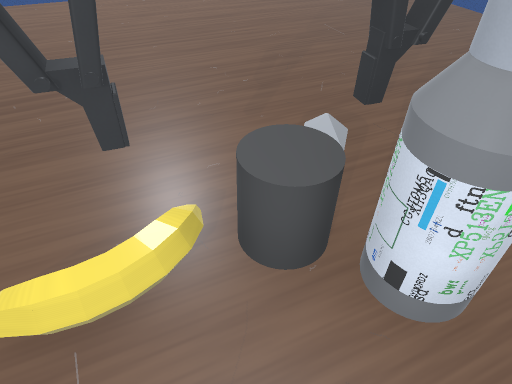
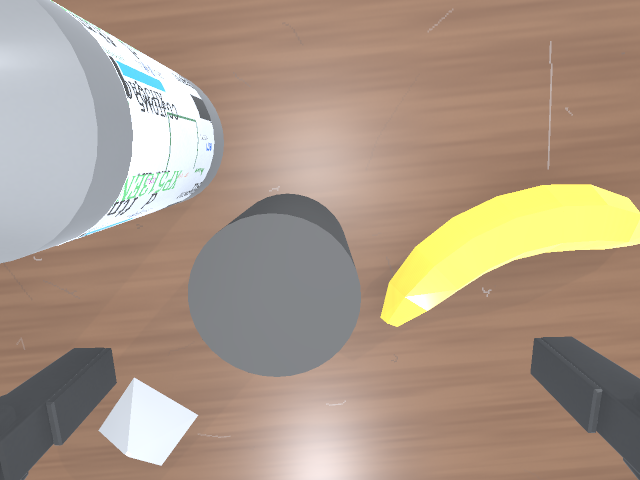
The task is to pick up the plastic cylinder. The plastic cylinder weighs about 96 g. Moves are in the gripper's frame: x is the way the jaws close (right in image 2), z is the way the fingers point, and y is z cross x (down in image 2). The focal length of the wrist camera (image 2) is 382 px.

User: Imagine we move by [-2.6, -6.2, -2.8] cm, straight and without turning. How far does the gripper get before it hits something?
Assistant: About 3.4 cm

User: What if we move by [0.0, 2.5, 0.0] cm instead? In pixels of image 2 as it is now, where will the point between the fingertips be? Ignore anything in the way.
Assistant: [325, 442]

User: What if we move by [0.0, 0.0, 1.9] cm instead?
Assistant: [322, 328]

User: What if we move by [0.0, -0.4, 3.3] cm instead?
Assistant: [321, 298]
